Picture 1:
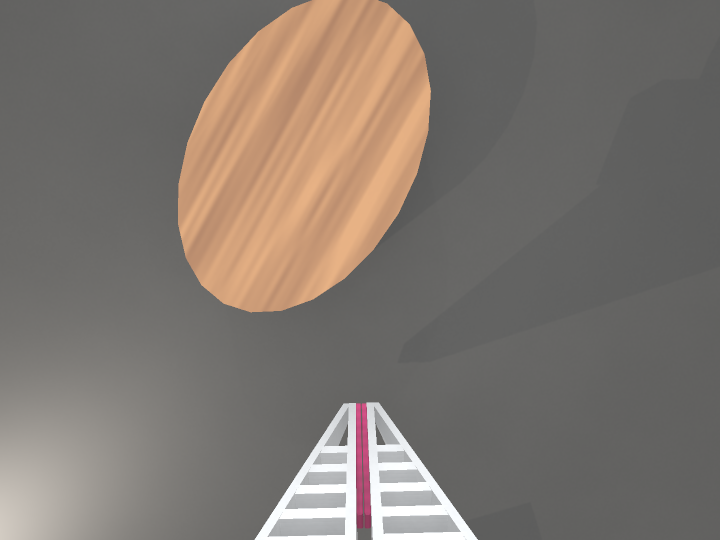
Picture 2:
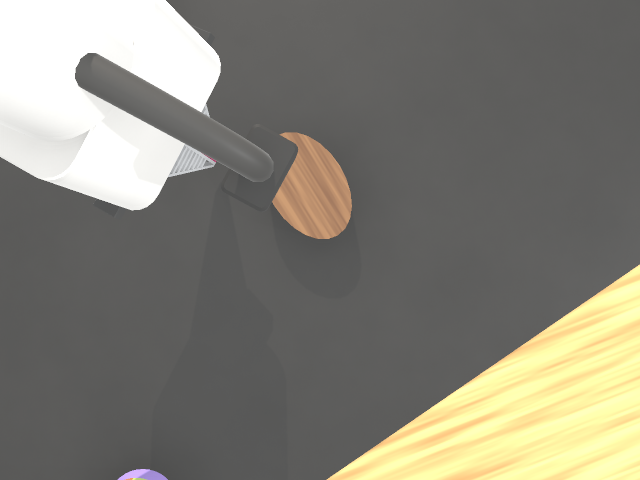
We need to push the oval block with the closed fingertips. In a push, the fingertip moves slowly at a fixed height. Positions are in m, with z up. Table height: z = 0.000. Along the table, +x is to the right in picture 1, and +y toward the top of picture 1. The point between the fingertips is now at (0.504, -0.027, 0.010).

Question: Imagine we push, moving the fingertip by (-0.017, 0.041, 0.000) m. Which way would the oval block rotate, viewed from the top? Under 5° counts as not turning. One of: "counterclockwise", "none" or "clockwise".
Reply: clockwise
